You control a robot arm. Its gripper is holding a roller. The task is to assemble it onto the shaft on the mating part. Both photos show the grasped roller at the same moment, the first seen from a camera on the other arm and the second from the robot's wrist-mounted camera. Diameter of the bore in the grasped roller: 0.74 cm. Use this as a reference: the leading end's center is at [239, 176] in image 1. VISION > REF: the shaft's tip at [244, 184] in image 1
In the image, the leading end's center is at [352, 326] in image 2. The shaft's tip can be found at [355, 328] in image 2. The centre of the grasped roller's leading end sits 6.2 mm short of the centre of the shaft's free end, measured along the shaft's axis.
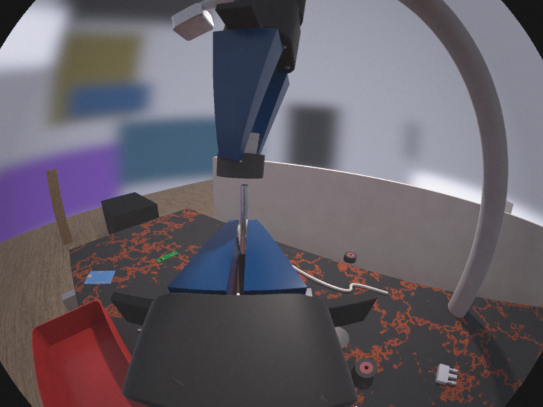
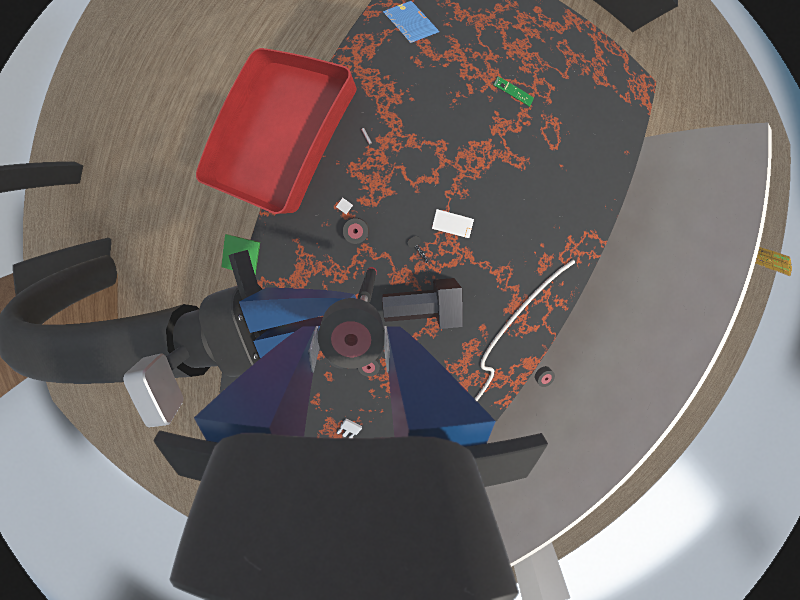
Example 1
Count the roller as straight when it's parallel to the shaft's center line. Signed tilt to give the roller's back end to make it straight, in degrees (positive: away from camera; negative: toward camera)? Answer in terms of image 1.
-4.9°
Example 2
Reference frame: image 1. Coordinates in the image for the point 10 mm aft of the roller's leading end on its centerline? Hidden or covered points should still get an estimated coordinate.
[240, 163]
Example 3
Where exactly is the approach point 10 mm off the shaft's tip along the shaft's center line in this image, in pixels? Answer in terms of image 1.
[244, 171]
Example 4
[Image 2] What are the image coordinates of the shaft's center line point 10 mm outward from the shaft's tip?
[354, 334]
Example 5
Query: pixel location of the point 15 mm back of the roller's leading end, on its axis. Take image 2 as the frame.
[351, 337]
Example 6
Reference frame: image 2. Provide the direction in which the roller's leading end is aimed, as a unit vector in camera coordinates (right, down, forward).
[-0.11, -0.33, 0.94]
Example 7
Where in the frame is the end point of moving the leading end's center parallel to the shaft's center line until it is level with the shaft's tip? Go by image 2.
[353, 322]
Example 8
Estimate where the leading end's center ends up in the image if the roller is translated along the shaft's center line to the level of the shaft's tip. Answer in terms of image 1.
[239, 184]
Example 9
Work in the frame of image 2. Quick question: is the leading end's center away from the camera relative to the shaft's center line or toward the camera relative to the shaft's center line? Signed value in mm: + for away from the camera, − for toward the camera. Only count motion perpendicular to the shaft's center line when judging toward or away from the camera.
-3
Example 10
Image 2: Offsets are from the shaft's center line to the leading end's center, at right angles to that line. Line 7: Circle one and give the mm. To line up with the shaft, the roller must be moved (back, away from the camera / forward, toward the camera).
Back, away from the camera, 3 mm
